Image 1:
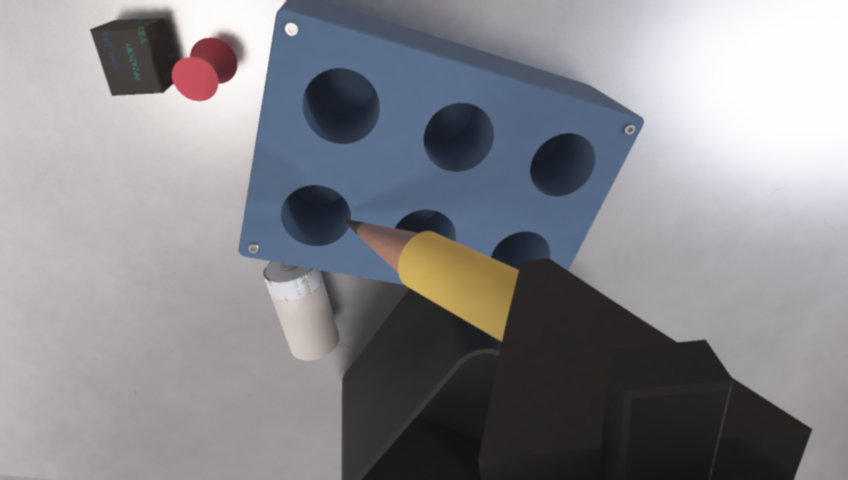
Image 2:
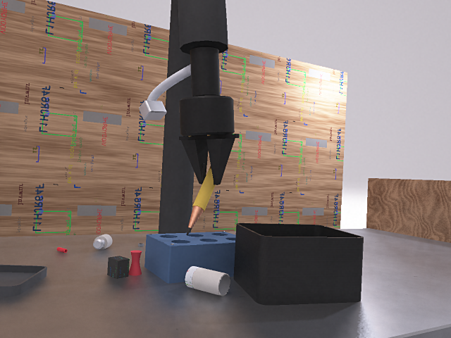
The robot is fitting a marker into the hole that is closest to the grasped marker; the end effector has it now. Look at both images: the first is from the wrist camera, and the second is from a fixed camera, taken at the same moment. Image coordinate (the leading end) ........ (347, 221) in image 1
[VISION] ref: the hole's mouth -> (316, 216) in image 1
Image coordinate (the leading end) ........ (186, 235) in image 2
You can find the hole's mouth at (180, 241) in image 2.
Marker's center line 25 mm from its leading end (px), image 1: (388, 242)
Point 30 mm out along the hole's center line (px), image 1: (312, 258)
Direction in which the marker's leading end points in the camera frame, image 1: [-0.66, -0.31, 0.69]
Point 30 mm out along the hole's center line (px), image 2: (182, 219)
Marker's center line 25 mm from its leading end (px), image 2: (193, 219)
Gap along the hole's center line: 7.8 mm
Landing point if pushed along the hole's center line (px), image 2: (186, 240)
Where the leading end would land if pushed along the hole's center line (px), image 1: (347, 212)
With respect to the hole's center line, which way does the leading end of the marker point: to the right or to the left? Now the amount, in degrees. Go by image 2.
20 degrees left
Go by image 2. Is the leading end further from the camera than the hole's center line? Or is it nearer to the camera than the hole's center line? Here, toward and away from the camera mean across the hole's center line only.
Further
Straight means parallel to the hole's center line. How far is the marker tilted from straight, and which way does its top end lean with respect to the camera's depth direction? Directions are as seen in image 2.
28 degrees, top end away from the camera
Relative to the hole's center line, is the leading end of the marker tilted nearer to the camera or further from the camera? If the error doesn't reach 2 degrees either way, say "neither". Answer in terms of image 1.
Further
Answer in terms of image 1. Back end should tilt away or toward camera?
away
